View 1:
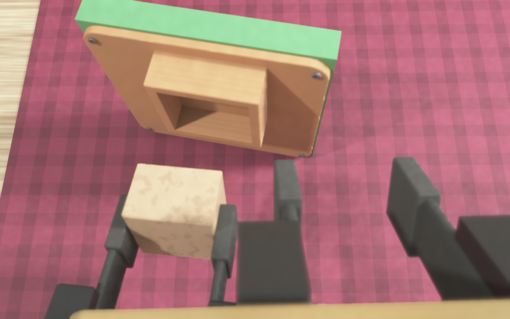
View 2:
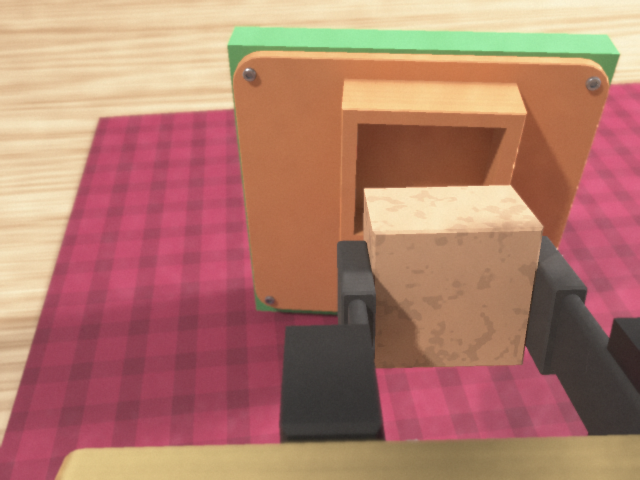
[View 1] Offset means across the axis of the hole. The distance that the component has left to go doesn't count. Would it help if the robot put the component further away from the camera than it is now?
Yes

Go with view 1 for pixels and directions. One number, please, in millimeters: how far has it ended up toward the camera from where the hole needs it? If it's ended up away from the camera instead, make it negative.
+5.9 mm

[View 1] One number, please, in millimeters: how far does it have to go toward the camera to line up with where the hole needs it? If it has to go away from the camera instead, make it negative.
-5.9 mm

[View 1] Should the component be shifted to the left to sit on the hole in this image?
No

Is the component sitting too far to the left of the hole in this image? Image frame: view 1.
Yes

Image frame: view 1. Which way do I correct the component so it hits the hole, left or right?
right

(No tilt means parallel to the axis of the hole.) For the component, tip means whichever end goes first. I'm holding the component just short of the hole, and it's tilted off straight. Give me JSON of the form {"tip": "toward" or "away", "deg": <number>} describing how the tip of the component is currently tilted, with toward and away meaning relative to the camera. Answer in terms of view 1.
{"tip": "away", "deg": 16}

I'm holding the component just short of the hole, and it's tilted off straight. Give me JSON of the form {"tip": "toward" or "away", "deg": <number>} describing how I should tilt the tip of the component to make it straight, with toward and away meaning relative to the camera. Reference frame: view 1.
{"tip": "toward", "deg": 16}

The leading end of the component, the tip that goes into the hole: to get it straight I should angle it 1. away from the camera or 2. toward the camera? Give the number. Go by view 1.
2
